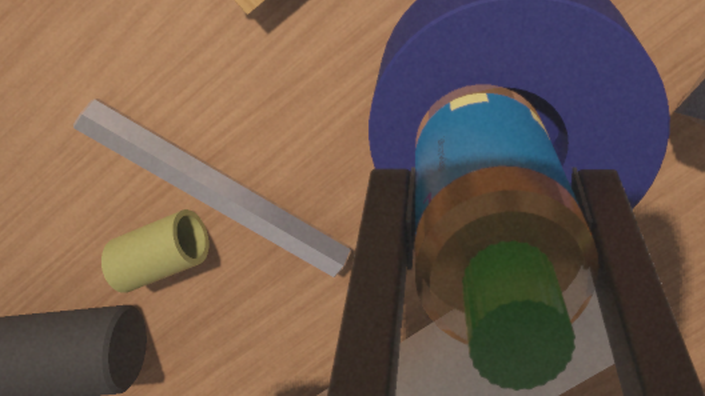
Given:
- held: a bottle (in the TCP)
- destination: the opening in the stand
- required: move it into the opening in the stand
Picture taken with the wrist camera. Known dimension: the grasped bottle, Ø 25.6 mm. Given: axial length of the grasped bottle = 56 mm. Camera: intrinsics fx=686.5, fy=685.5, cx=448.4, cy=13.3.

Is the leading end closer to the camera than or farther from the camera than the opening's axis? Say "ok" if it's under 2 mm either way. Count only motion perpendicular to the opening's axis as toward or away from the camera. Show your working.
Leading end at (480,141), opening at (502,146)
Gap along the axis ≈ 3.3 mm
Pushed straight in, it lands at (479,133)
Its miss has a component of 15.1 px closer to the camera
Scale that way ≈ 4.29 px/mm
Offset = 15.1 / 4.29 = 3.5 mm
Answer: closer
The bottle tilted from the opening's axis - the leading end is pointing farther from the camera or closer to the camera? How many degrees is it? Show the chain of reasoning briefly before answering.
Leading end at (480,141)
50 mm back along its center line: (515,310)
If it were straight, that would be at (495,343)
The difference has a component of 29.3 px closer to the camera
At about 6.03 px/mm, that's 29.3 / 6.03 = 4.9 mm
Its back end leans asin(4.9 / 50) = 6° that way, so its leading end points farther from the camera
Answer: farther, 6°
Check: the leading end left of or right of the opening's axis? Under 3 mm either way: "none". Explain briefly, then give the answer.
Leading end at (480,141), opening at (502,146)
Gap along the axis ≈ 3.3 mm
Pushed straight in, it lands at (479,133)
Its miss has a component of 21.9 px left
Scale that way ≈ 4.93 px/mm
Offset = 21.9 / 4.93 = 4.4 mm
Answer: left
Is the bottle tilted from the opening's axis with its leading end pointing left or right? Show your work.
Leading end at (480,141)
50 mm back along its center line: (515,310)
If it were straight, that would be at (495,343)
The difference has a component of 23.4 px right
At about 7.78 px/mm, that's 23.4 / 7.78 = 3.0 mm
Its back end leans asin(3.0 / 50) = 3° that way, so its leading end points left
Answer: left
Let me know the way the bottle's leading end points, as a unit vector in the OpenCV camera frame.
[-0.04, -0.25, 0.97]
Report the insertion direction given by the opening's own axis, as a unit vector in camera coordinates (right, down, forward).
[0.00, -0.35, 0.94]
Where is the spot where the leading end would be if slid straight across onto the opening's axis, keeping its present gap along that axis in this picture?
(504,154)
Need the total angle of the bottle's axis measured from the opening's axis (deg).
7°
